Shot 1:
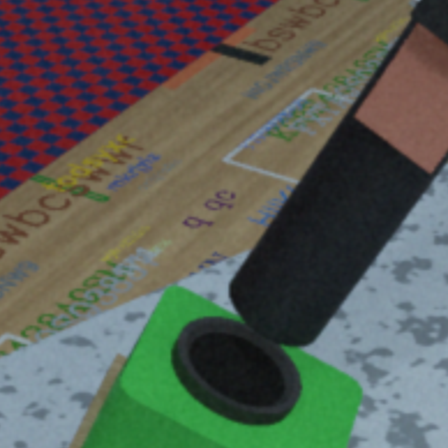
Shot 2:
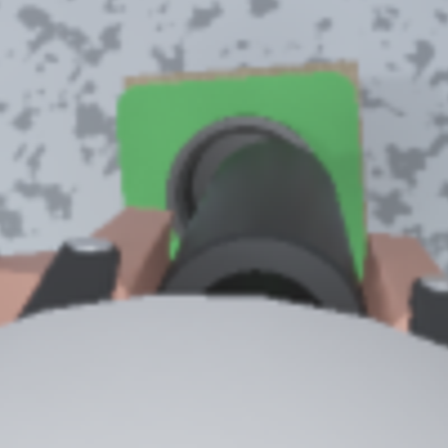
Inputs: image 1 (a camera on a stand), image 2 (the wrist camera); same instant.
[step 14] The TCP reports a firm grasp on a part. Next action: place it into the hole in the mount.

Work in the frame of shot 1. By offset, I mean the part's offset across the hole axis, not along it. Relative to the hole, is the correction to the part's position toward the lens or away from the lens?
Toward the lens
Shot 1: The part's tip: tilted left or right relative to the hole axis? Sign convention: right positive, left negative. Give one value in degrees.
-4
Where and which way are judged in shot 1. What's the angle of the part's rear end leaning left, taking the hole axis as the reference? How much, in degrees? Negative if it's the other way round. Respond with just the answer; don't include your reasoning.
-4
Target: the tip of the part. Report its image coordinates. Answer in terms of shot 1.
(274, 309)
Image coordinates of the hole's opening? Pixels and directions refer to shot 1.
(240, 364)
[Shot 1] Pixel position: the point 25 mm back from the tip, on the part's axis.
(318, 246)
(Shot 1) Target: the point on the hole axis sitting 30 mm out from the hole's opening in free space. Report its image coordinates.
(287, 287)
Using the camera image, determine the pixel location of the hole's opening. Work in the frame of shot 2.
(245, 196)
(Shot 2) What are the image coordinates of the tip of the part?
(272, 205)
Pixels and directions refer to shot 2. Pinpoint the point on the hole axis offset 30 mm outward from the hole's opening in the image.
(239, 211)
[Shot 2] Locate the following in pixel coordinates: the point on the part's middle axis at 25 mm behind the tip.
(269, 227)
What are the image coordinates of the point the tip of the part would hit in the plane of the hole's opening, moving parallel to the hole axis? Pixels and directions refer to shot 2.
(273, 197)
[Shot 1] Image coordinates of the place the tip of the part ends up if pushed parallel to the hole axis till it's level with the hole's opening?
(248, 352)
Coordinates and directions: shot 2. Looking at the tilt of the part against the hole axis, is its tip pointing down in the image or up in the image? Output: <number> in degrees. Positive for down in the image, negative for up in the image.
-4
